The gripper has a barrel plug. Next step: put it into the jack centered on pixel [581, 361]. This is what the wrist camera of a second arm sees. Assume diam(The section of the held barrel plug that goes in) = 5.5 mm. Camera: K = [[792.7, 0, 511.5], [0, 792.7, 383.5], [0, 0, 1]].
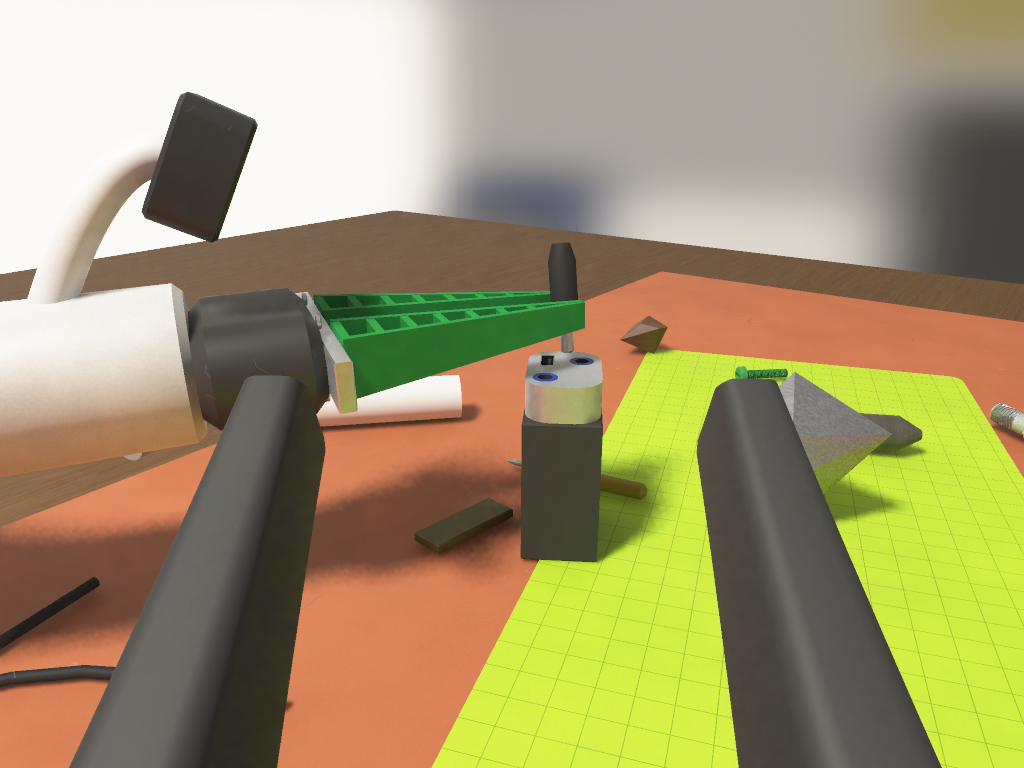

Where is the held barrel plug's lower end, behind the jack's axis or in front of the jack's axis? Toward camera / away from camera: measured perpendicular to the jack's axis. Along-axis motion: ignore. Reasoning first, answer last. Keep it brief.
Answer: Tip at [567, 352], jack at [581, 361]
Gap along the axis ≈ 4.6 mm
Pushed straight in, it lands at [567, 363]
Its miss has a component of 2.2 px toward the viewer
Scale that way ≈ 0.76 px/mm
Offset = 2.2 / 0.76 = 2.9 mm
Answer: in front
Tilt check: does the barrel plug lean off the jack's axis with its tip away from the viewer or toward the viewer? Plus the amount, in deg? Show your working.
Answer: Tip at [567, 352]
30 mm back along its center line: [563, 280]
If it were straight, that would be at [569, 282]
The difference has a component of 3.1 px away from the viewer
At about 0.55 px/mm, that's 3.1 / 0.55 = 5.6 mm
Its top leans asin(5.6 / 30) = 11° that way, so its tip points toward the viewer
Answer: toward, 11 deg
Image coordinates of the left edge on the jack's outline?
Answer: [574, 361]
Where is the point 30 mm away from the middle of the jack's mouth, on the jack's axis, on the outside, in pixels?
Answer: [584, 291]
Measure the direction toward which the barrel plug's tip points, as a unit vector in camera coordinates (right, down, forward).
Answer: [0.07, 0.98, 0.16]
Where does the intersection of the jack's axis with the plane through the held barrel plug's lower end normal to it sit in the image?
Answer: [582, 350]
